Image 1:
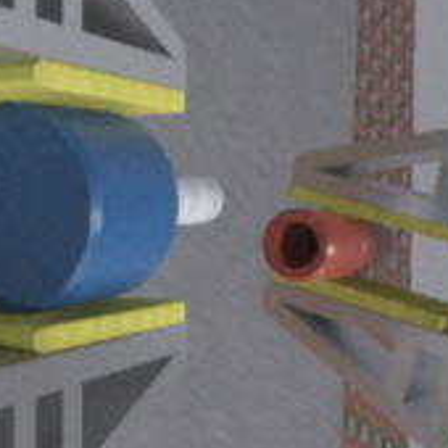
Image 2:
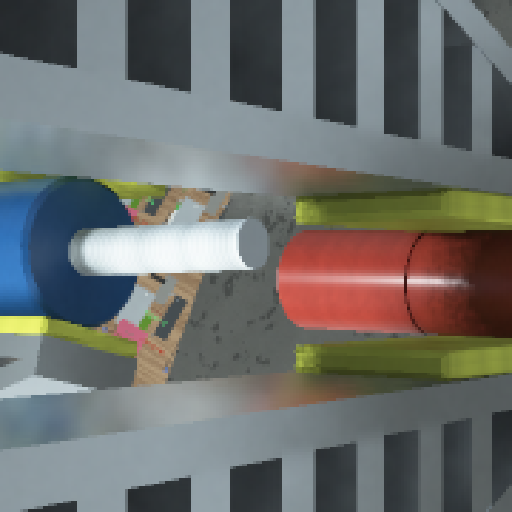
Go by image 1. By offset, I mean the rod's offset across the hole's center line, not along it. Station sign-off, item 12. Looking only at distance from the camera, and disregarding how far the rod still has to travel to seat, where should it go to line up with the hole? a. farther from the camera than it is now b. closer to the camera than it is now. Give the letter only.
b

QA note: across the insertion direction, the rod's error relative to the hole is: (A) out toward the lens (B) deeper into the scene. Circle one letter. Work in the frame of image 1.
B

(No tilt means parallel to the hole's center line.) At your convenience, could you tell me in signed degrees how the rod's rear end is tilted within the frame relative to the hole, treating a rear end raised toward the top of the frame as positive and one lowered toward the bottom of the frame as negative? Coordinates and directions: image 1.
-3°

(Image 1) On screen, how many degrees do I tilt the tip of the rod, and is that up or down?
3°, down

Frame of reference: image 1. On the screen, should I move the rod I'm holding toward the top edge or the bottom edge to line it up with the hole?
bottom
